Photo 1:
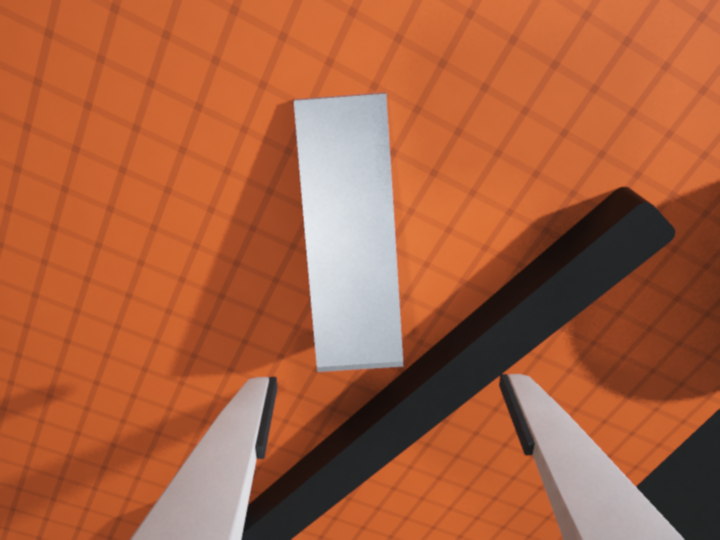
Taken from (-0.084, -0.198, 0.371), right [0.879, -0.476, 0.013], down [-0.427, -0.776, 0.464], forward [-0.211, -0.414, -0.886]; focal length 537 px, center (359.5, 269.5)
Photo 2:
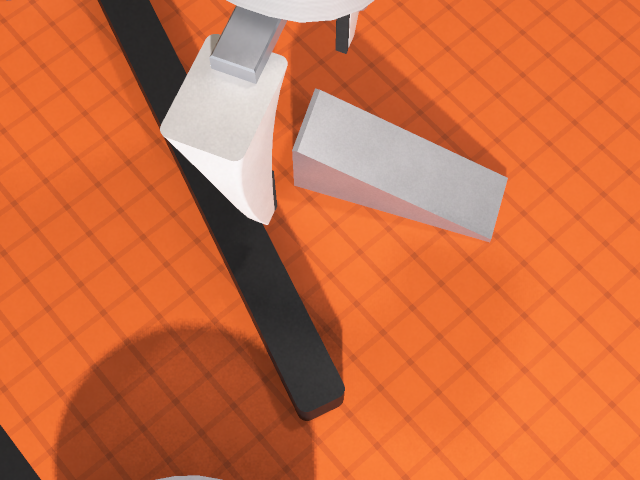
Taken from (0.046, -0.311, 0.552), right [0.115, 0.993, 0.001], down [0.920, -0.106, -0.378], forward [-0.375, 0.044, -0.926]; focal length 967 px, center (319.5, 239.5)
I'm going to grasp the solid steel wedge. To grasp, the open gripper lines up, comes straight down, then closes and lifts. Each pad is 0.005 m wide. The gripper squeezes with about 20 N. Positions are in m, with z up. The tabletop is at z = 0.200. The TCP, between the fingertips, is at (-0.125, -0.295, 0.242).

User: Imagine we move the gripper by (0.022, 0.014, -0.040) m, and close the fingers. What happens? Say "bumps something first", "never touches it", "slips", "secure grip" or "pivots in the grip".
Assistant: bumps something first
